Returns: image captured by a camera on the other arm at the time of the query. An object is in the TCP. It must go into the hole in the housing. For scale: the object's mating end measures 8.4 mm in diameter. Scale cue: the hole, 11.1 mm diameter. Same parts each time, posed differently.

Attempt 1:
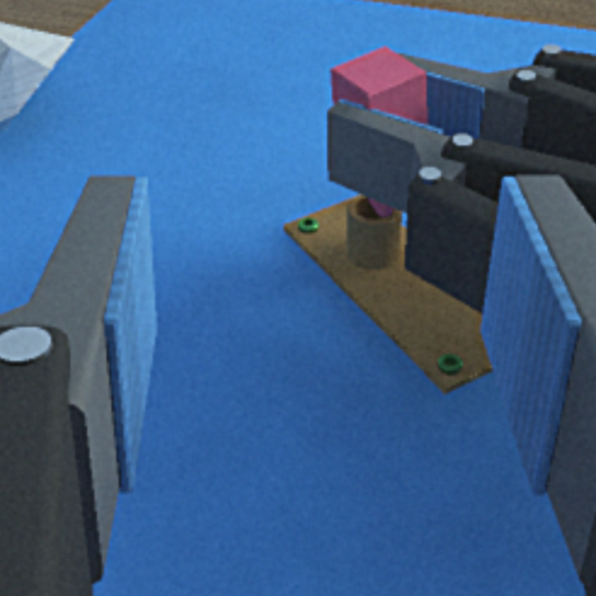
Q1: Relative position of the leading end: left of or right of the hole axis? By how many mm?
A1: right, 2.8 mm
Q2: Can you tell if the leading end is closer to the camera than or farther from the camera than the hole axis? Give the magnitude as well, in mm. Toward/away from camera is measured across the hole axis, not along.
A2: closer, 2.4 mm
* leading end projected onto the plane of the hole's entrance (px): (384, 213)
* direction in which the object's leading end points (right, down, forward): [0.13, 0.76, 0.64]

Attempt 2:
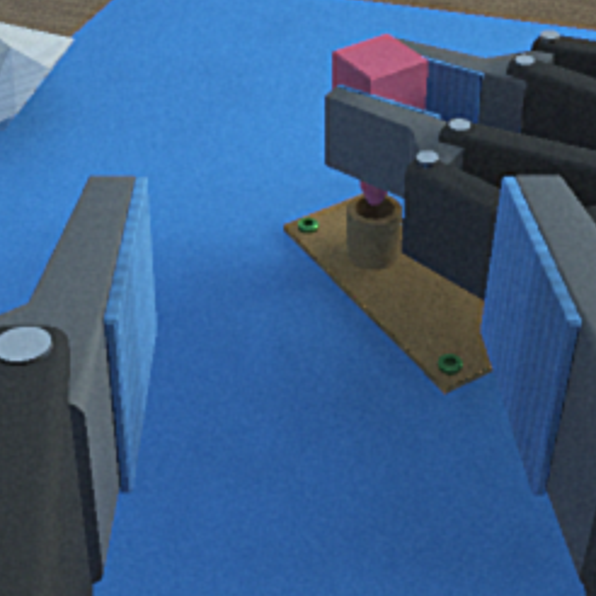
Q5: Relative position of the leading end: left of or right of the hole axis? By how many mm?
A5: 0.0 mm
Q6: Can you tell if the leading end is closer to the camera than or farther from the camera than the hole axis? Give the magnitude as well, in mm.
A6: 0.0 mm
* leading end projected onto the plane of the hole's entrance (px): (374, 207)
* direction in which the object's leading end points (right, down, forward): [0.06, 0.77, 0.64]

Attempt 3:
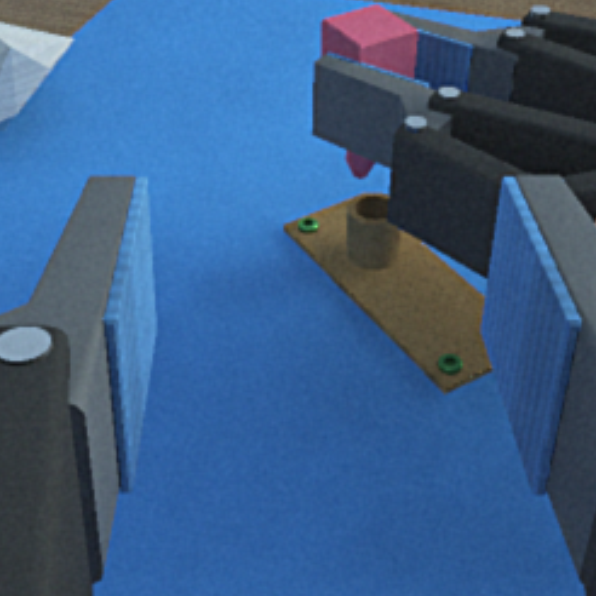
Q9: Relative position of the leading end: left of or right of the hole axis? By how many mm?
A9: left, 4.2 mm
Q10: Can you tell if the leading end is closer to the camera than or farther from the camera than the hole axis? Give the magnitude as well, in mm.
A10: farther, 2.5 mm
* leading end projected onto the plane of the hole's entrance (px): (359, 202)
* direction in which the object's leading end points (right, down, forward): [0.02, 0.77, 0.64]

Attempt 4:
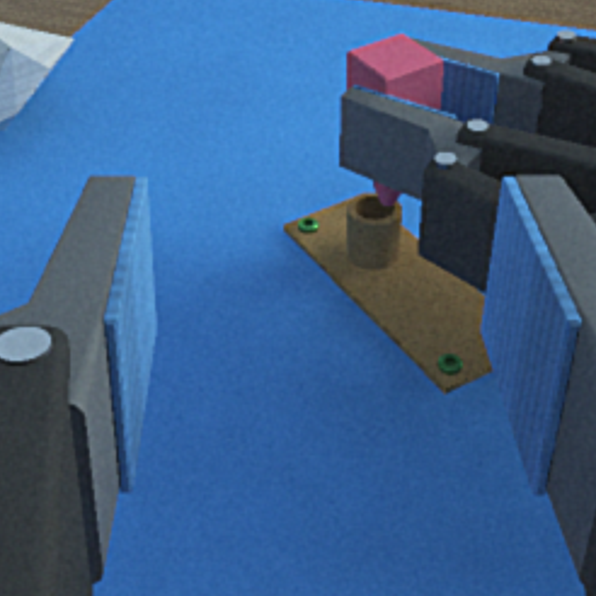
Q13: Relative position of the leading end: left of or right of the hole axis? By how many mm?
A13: right, 3.8 mm
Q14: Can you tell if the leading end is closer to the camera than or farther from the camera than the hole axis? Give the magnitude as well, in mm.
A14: closer, 1.4 mm
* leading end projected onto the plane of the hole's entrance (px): (388, 211)
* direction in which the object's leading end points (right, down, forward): [0.06, 0.77, 0.64]

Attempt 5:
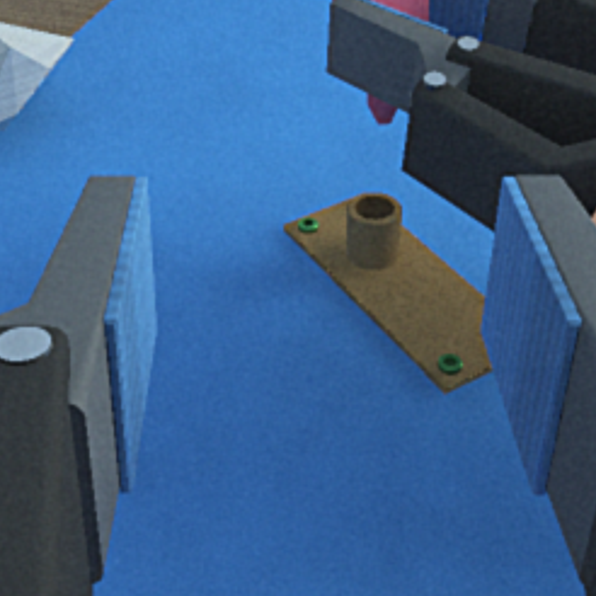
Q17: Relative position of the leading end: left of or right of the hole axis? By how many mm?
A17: right, 1.9 mm
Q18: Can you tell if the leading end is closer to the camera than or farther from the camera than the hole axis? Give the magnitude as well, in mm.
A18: farther, 3.5 mm
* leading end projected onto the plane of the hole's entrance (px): (381, 200)
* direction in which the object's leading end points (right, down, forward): [0.10, 0.87, 0.49]

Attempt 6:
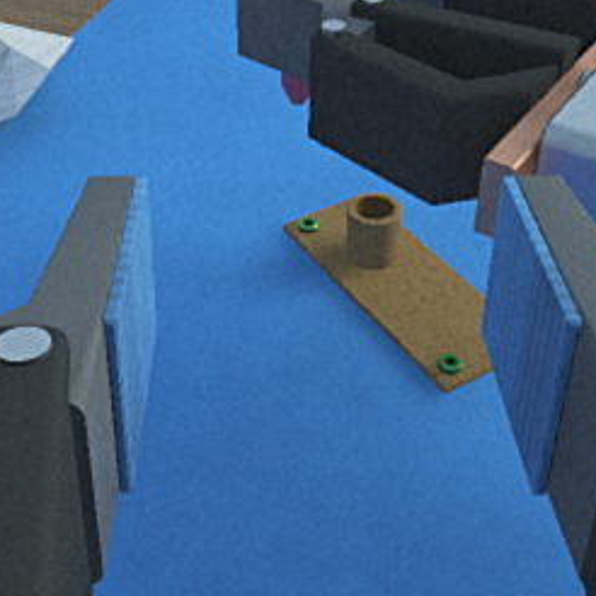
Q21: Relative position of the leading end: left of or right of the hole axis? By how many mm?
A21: left, 20.5 mm
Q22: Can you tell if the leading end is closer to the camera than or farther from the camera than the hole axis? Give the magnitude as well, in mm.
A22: farther, 2.2 mm
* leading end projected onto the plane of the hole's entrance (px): (300, 203)
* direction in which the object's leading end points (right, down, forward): [0.06, 0.77, 0.64]

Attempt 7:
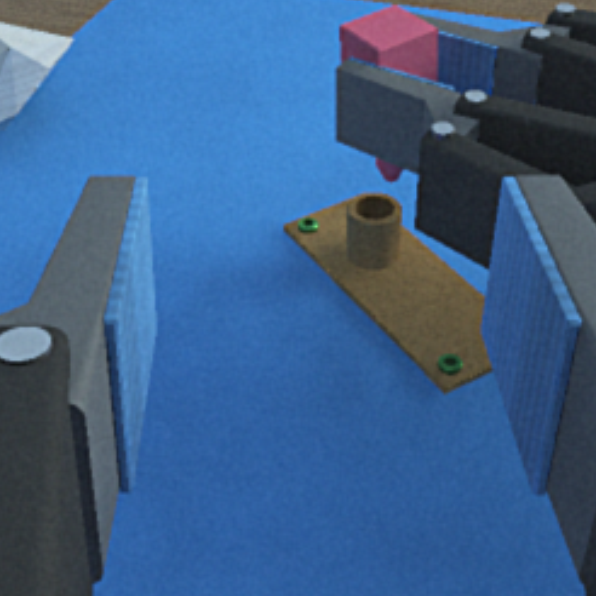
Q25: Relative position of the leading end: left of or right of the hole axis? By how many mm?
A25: right, 4.3 mm
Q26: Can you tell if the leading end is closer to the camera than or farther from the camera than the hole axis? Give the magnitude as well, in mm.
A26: closer, 0.8 mm
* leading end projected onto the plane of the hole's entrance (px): (390, 210)
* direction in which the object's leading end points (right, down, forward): [0.11, 0.77, 0.63]

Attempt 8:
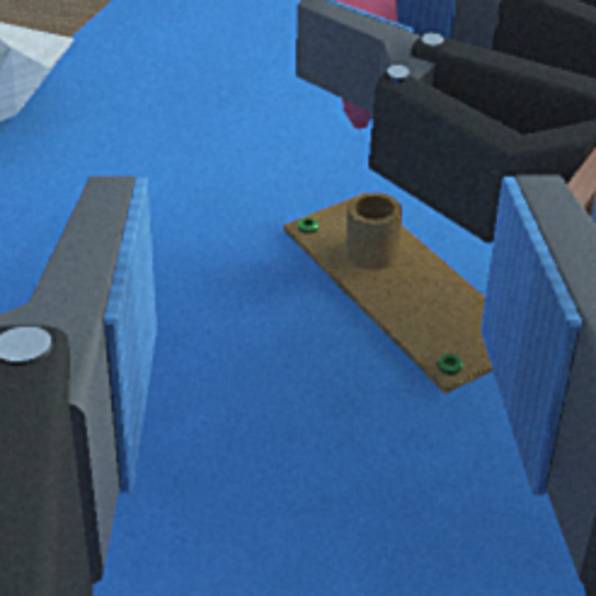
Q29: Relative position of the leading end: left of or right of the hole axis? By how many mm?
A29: left, 4.2 mm
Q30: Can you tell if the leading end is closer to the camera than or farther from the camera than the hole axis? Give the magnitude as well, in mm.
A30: farther, 2.3 mm
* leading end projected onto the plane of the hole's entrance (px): (359, 202)
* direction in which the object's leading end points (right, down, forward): [0.16, 0.88, 0.45]
